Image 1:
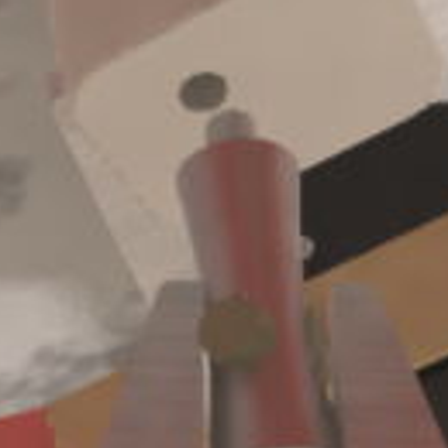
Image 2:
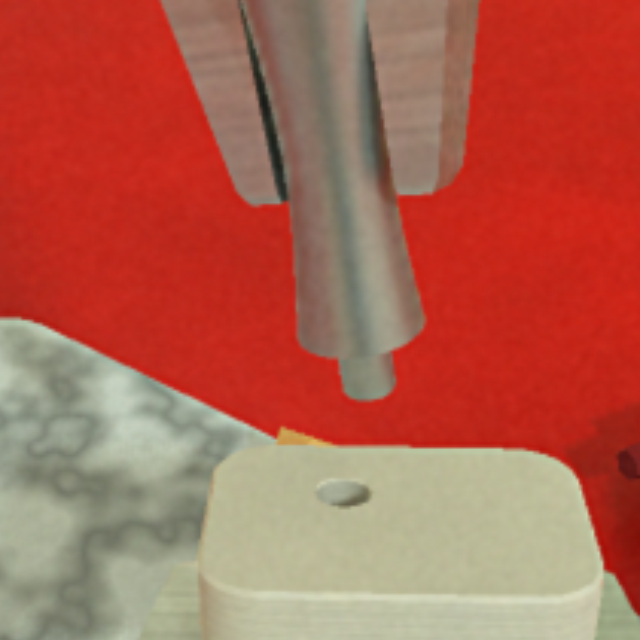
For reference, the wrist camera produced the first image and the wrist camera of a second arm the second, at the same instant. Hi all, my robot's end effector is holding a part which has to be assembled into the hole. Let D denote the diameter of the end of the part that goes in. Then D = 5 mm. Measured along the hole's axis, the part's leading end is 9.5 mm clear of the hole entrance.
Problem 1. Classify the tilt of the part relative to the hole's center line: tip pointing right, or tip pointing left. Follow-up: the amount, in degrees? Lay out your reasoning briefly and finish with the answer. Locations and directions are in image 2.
Tip at (369, 387)
30 mm back along its center line: (321, 58)
If it were straight, that would be at (380, 46)
The difference has a component of 58.7 px left
At about 12.62 px/mm, that's 58.7 / 12.62 = 4.7 mm
Its tail end leans asin(4.7 / 30) = 9° that way, so its tip points right
Final answer: Right, 9°
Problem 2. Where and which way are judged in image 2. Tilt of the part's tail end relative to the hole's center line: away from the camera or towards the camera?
Towards
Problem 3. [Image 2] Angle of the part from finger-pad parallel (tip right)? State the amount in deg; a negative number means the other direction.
-6
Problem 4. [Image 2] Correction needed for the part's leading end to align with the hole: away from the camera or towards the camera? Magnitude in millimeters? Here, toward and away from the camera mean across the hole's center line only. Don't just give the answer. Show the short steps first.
Image 2: tip at (369, 387), hole at (343, 492)
Image 1: tip at (230, 125), hole at (203, 93)
Let g be the gap along the axis, d the offset away from image 2's camera, and s the offset to the right in image 2
s ≈ 2.2 mm
In image 2 it looks 9.7 mm out along the axis: 0.86 g + 0.51 d - 0.01 s = 9.7
In image 1 it looks 3.8 mm out along the axis: 0.67 g - 0.73 d - 0.16 s = 3.8
Solving: g = 9.5 mm, d = 3.0 mm
Final answer: Towards, 3.0 mm
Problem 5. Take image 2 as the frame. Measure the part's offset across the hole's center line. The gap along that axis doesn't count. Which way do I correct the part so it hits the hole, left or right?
left
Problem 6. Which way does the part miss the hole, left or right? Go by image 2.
right
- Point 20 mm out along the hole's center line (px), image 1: (247, 231)
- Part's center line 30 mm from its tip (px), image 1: (268, 399)
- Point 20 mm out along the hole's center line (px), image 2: (347, 291)
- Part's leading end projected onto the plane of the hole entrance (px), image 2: (366, 476)
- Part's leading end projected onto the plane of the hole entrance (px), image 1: (209, 64)
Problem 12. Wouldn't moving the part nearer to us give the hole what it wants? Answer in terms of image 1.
No
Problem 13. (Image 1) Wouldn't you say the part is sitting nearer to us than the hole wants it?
Yes
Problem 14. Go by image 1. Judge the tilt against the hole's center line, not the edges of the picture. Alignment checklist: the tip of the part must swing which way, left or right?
left
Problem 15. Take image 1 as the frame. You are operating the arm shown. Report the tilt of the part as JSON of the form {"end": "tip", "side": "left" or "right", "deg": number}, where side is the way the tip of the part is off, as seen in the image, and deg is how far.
{"end": "tip", "side": "right", "deg": 8}
